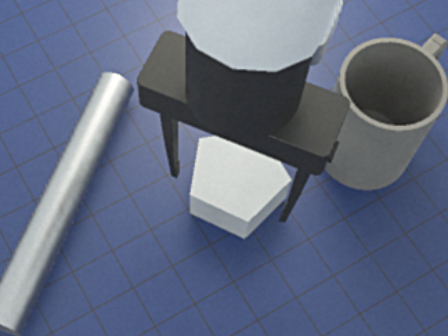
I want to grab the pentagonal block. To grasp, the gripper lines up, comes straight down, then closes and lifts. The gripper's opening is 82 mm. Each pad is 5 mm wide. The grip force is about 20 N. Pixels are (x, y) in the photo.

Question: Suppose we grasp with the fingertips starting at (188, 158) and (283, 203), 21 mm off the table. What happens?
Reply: It's held firmly, and lifts cleanly.
